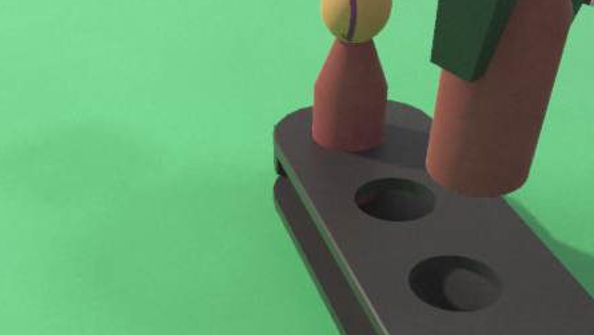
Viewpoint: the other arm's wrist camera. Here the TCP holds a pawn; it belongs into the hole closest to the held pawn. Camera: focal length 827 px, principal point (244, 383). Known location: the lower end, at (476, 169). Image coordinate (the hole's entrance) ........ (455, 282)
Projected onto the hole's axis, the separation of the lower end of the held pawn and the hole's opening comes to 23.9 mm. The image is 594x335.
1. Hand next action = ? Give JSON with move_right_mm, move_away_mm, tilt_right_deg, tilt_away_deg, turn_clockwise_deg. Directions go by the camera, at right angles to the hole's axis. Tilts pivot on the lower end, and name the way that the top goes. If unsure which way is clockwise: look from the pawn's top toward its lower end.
{"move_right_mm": 0.0, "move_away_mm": 0.0, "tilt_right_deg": -1, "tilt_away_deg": 5, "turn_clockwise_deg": 0}
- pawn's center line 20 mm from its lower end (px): (501, 56)
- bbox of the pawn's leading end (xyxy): [428, 142, 525, 197]
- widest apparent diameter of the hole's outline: 94 px
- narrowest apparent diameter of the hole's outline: 55 px
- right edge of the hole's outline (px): (502, 289)
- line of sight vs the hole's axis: 53°
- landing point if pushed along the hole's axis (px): (455, 282)
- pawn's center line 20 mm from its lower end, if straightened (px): (498, 50)
